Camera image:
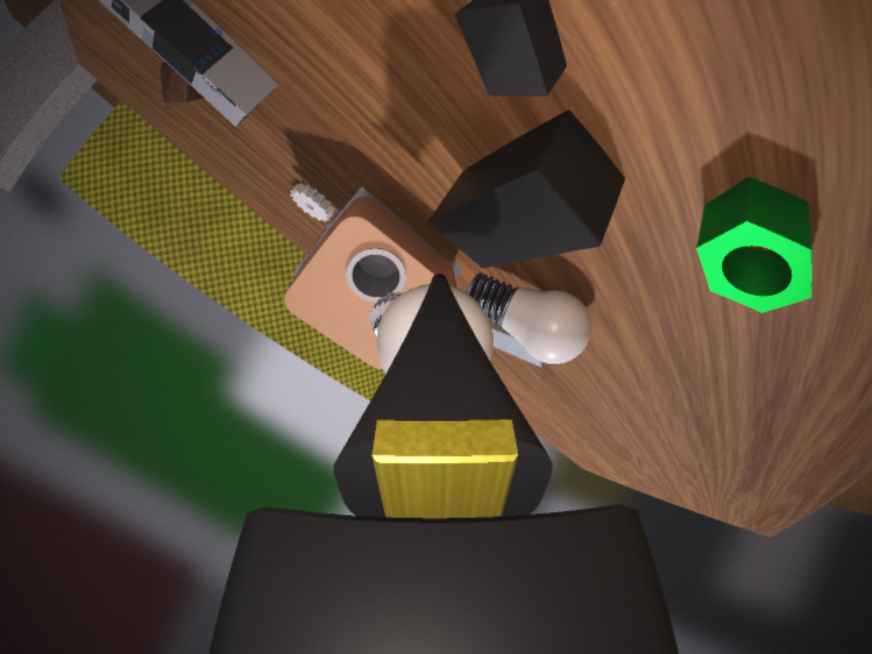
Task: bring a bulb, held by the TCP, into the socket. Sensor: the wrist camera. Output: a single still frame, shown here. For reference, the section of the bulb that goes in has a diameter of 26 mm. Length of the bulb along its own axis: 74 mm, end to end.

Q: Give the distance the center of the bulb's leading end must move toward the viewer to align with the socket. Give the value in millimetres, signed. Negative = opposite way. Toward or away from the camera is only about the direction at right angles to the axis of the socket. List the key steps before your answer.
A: Leading end at [394, 317], socket at [375, 276]
Gap along the axis ≈ 38.0 mm
Pushed straight in, it lands at [398, 281]
Its miss has a component of 2.0 px away from the viewer
Scale that way ≈ 1.55 px/mm
Offset = 2.0 / 1.55 = 1.3 mm
Final answer: 1.3
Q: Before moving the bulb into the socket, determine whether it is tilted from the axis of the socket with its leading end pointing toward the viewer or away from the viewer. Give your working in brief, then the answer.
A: Leading end at [394, 317]
20 mm back along its center line: [407, 325]
If it were straight, that would be at [392, 342]
The difference has a component of 15.3 px toward the viewer
At about 1.83 px/mm, that's 15.3 / 1.83 = 8.4 mm
Its rear end leans asin(8.4 / 20) = 25° that way, so its leading end points away from the viewer
Final answer: away
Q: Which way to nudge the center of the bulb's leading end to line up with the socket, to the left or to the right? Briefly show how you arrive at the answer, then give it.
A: Leading end at [394, 317], socket at [375, 276]
Gap along the axis ≈ 38.0 mm
Pushed straight in, it lands at [398, 281]
Its miss has a component of 22.6 px to the right
Scale that way ≈ 1.74 px/mm
Offset = 22.6 / 1.74 = 13.0 mm
Final answer: left
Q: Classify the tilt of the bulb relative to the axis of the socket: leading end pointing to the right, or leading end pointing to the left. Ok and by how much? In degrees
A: 15° left
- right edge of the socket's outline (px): [399, 279]
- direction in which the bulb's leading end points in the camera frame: [-0.37, -0.19, 0.91]
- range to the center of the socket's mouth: 22.1 cm
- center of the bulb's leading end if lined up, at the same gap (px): [368, 312]
